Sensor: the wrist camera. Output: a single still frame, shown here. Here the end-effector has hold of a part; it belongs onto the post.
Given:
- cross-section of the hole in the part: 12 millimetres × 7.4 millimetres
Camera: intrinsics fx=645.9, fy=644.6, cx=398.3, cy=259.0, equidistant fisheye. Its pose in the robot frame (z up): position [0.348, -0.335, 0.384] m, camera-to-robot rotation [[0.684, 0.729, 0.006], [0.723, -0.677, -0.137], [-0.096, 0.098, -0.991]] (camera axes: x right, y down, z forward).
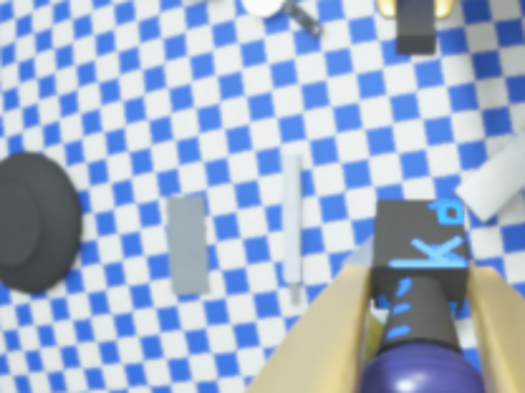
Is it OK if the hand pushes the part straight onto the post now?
Yes. It's lined up and straight, so guide it straight on.
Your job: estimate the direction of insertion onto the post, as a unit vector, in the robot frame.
[-0.52, 0.41, -0.75]
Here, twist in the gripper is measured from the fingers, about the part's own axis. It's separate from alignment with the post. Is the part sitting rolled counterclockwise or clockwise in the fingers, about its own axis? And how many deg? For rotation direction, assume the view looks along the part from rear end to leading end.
0°
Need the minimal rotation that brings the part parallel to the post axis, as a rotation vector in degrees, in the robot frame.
[0, 0, 0]
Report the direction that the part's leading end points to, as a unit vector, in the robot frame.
[-0.52, 0.41, -0.75]
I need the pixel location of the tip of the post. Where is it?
[415, 45]
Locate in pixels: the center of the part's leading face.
[418, 221]
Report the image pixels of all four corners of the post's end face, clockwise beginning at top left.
[395, 34], [436, 35], [435, 56], [395, 55]
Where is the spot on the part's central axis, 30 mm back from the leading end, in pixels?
[420, 353]
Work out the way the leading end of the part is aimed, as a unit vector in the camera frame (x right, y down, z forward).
[0.01, -0.72, 0.69]
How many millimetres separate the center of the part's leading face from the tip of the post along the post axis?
69.8 mm
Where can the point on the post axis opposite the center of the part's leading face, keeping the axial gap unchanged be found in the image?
[418, 221]
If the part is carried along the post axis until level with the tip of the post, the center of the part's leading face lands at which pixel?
[415, 45]
